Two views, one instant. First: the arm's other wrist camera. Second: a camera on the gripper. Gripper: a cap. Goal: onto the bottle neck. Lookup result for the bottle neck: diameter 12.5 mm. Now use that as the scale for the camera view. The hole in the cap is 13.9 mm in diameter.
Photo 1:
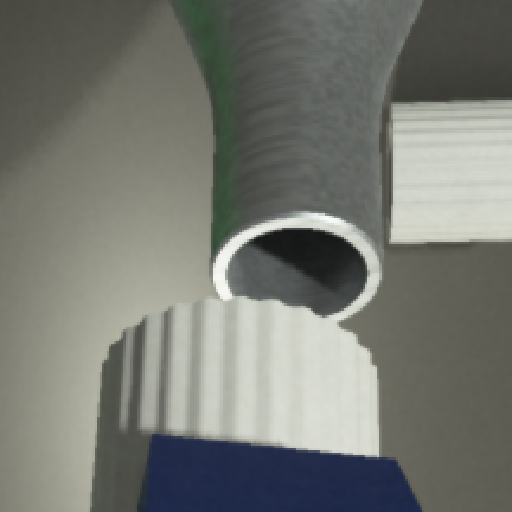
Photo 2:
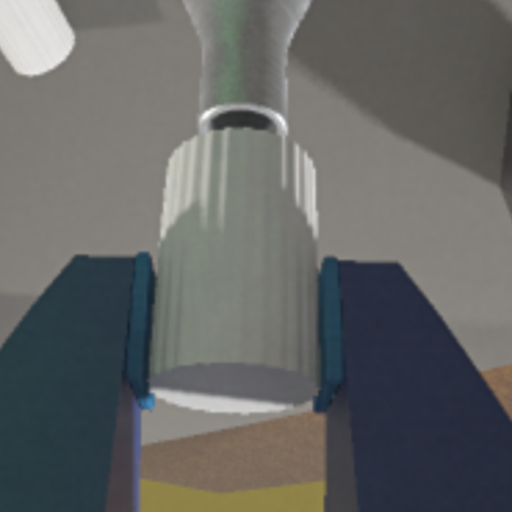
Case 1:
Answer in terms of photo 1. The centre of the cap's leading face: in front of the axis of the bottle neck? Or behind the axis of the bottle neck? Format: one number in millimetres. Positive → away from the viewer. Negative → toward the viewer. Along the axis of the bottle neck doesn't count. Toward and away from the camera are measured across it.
-0.8
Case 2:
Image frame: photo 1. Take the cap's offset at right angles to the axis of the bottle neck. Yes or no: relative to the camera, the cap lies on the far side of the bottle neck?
No
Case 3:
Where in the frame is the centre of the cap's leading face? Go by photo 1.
(239, 384)
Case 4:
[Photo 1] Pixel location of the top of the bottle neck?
(296, 276)
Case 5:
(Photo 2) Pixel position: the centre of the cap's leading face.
(241, 173)
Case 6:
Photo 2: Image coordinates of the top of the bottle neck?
(241, 132)
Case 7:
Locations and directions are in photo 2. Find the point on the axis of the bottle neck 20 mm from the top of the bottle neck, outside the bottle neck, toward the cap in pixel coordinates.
(238, 258)
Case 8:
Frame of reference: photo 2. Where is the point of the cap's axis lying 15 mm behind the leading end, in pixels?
(237, 278)
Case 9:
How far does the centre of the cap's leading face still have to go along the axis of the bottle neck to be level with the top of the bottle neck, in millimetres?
9.9 mm
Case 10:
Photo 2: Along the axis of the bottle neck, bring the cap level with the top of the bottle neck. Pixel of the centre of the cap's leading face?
(242, 114)
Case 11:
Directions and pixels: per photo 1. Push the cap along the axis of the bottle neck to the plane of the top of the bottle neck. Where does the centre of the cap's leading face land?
(241, 269)
